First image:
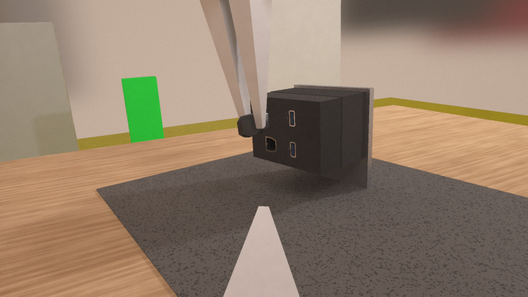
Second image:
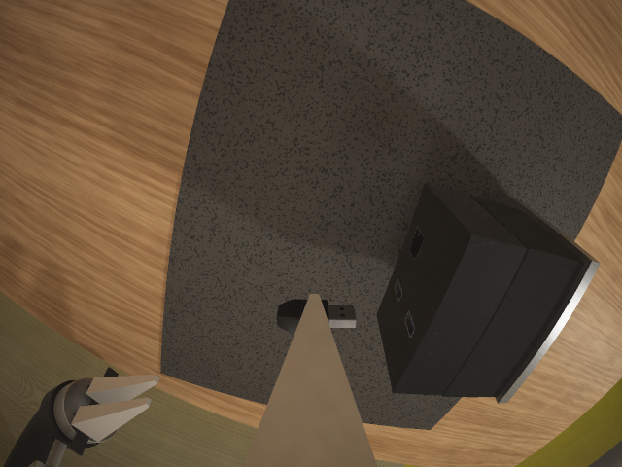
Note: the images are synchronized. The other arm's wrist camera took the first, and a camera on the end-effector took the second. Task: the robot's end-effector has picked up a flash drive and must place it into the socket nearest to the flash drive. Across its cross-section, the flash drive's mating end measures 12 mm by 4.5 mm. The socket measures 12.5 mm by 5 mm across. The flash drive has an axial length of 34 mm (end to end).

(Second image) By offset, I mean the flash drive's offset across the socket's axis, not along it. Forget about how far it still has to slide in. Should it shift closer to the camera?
No
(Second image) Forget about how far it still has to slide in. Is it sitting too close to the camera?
Yes
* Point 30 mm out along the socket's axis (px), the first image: (267, 124)
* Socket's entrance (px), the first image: (292, 118)
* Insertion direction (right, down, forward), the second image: [0.98, 0.20, 0.08]
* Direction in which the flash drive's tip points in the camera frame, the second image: [1.00, 0.02, 0.00]
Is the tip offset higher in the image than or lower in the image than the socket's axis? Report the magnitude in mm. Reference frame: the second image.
Lower, 0.3 mm
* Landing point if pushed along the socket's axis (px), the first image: (290, 114)
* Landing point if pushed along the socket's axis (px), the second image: (412, 324)
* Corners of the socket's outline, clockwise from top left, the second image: (408, 312), (414, 328), (410, 336), (405, 319)
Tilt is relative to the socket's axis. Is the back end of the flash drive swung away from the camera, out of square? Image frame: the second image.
Yes
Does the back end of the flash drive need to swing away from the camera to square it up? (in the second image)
No
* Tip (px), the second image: (354, 316)
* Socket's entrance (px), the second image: (409, 324)
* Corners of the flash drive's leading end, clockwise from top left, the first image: (263, 113), (267, 113), (269, 127), (265, 127)
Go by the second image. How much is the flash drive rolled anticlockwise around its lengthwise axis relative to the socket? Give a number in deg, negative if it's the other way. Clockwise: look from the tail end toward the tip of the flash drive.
6
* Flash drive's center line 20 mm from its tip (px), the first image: (251, 124)
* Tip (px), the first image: (266, 120)
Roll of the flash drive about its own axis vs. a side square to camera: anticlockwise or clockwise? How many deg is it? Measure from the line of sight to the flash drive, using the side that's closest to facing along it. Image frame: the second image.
Clockwise, 34 degrees
